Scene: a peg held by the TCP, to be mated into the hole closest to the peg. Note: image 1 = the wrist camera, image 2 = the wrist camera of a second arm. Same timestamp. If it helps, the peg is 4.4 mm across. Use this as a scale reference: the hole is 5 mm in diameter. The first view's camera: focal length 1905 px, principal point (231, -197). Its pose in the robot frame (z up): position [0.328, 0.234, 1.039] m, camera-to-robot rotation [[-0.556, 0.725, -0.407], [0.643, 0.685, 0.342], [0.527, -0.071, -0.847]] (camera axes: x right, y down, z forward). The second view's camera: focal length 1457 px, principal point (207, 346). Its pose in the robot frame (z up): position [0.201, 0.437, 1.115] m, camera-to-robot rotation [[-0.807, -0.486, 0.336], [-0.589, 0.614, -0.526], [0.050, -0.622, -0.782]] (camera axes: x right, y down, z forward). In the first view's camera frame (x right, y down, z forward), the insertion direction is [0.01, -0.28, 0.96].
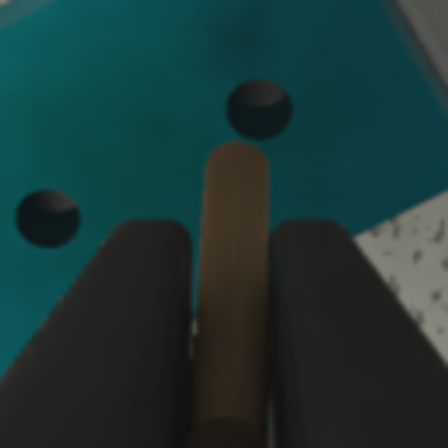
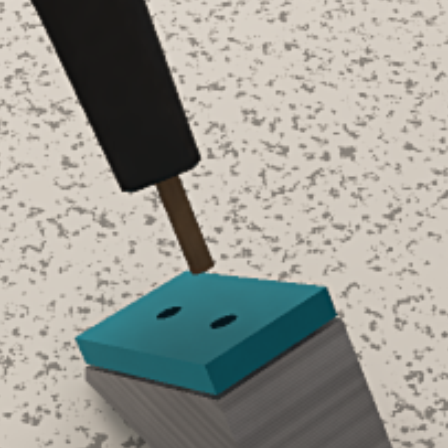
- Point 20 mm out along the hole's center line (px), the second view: (181, 218)
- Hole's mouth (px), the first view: (258, 109)

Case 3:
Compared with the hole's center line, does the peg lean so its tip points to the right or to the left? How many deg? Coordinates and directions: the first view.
0.7° right

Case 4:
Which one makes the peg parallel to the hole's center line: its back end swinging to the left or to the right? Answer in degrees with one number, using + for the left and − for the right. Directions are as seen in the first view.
-0.7
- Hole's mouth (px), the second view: (223, 321)
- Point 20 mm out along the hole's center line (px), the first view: (260, 245)
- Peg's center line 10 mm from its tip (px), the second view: (181, 216)

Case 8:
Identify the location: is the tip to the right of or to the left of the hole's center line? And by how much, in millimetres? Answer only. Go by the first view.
1.5 mm left

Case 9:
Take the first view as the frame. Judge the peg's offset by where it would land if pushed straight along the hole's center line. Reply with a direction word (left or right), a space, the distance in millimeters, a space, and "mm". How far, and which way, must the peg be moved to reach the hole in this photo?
right 1.5 mm
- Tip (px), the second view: (202, 268)
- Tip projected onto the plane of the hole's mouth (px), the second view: (223, 318)
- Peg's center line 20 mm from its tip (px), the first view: (231, 327)
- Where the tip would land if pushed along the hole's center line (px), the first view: (238, 108)
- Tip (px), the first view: (237, 170)
